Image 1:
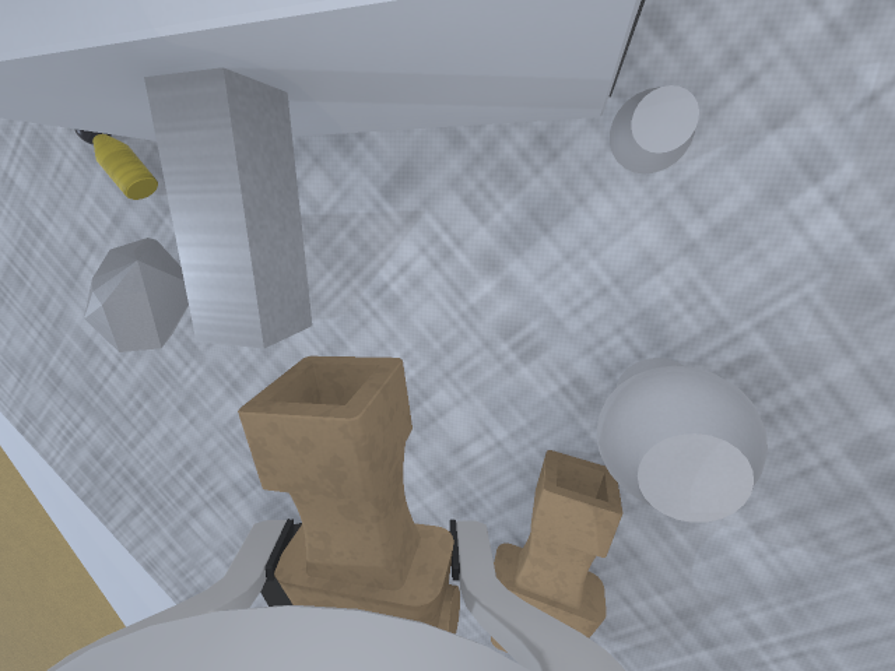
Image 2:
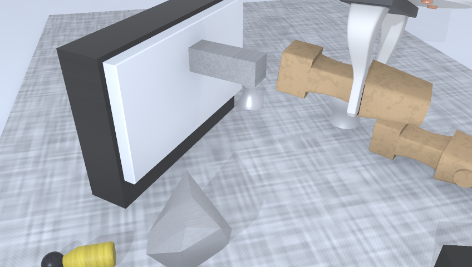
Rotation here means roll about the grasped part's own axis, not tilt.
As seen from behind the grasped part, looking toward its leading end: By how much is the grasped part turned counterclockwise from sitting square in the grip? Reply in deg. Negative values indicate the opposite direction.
+15.8
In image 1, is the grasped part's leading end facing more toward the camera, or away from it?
Toward
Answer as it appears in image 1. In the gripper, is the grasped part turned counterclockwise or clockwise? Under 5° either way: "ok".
Clockwise
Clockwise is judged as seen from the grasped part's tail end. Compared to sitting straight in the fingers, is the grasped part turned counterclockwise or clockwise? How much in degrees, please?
Counterclockwise, 15.8°
